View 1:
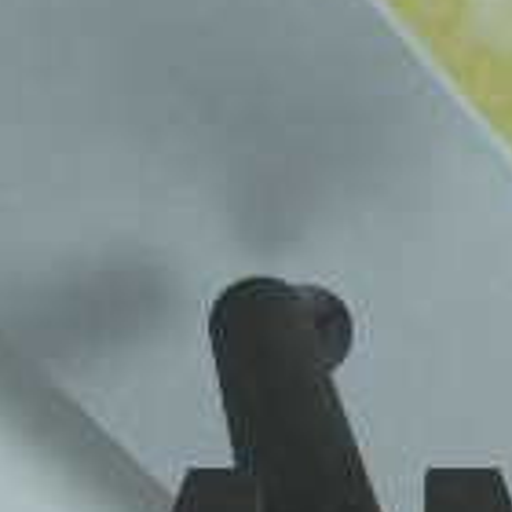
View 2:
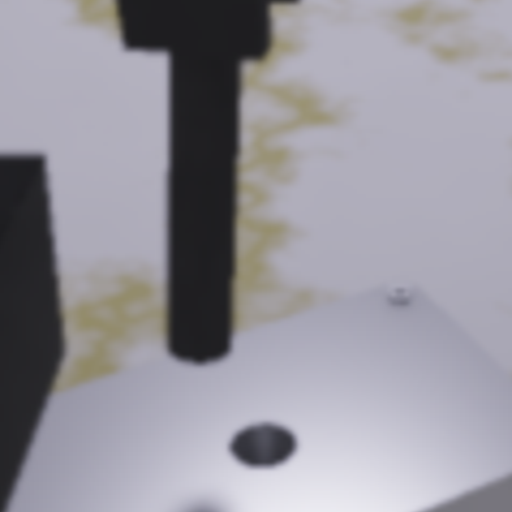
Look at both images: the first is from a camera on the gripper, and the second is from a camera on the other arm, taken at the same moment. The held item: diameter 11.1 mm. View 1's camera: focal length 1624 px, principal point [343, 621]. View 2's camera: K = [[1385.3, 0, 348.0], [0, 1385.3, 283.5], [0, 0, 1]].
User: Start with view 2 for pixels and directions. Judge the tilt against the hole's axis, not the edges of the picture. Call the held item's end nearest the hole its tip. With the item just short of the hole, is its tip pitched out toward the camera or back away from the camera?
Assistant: Out toward the camera

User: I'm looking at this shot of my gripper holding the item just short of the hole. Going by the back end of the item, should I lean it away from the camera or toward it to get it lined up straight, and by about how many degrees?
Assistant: Toward the camera, 5.0°

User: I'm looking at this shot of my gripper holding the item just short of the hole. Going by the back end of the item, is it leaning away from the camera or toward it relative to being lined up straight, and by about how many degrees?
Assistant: Away from the camera, 5.0°

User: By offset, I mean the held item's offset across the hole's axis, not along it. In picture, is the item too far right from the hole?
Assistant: No

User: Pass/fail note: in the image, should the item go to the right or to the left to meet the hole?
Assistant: To the right

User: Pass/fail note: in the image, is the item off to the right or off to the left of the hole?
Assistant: Off to the left

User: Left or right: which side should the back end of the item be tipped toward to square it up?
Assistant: Left

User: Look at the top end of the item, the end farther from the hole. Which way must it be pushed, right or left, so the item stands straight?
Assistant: Left

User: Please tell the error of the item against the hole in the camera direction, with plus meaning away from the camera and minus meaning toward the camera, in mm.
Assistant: -2 mm

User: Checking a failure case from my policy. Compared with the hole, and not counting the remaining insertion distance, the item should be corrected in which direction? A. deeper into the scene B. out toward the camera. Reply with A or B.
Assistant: A
